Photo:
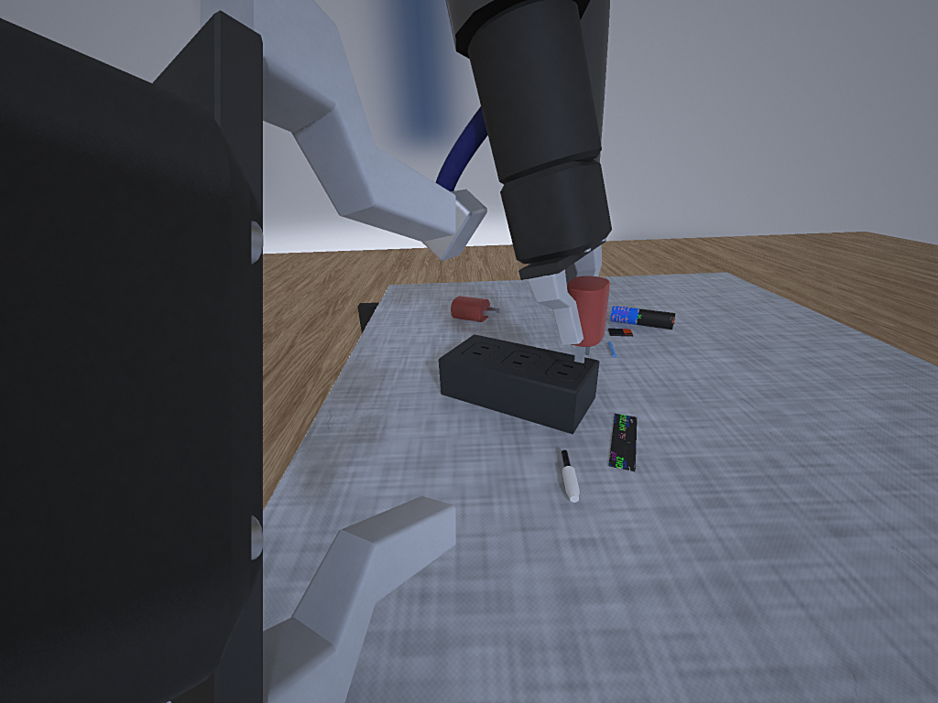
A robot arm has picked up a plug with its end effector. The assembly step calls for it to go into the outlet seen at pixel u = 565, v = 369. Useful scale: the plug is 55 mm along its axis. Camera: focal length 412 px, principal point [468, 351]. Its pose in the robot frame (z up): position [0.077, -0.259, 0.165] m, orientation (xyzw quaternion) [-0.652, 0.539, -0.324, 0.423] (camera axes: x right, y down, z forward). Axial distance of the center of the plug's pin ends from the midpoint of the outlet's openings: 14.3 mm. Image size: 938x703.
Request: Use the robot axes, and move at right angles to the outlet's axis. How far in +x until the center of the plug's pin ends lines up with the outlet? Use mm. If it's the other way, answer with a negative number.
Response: 8.3
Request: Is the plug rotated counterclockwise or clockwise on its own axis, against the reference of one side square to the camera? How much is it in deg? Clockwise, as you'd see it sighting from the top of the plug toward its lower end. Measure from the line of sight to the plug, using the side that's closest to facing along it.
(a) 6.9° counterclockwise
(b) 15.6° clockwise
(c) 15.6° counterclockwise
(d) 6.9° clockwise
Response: b
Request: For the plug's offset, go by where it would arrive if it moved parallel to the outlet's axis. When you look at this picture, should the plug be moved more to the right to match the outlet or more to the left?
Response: left
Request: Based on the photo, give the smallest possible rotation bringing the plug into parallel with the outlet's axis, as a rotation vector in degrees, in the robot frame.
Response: [1, 2, 0]
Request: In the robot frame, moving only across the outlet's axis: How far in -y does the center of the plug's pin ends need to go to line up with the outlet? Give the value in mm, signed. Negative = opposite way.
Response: -10.5
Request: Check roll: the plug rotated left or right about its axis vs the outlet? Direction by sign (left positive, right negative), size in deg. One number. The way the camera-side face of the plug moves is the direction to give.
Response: 0.0
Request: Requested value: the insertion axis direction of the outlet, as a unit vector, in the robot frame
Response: [0.00, 0.00, -1.00]
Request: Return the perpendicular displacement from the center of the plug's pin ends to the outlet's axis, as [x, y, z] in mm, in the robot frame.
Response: [8.3, 10.5, 0.0]
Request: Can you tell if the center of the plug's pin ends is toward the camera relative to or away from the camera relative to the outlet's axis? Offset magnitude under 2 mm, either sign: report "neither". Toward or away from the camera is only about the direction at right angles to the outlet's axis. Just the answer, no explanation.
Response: toward
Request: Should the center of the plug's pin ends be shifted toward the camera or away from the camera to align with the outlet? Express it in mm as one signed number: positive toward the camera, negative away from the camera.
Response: -7.7
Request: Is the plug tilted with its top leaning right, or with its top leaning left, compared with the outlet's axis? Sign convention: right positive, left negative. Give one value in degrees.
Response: -0.8
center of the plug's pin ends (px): [582, 358]
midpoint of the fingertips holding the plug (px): [582, 330]
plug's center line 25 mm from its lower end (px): [584, 325]
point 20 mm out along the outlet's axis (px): [567, 345]
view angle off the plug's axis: 61.7°
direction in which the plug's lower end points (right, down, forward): [0.06, 0.89, 0.46]
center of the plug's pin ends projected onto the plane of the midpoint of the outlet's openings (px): [580, 376]
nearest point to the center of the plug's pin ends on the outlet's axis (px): [566, 352]
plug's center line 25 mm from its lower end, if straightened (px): [585, 325]
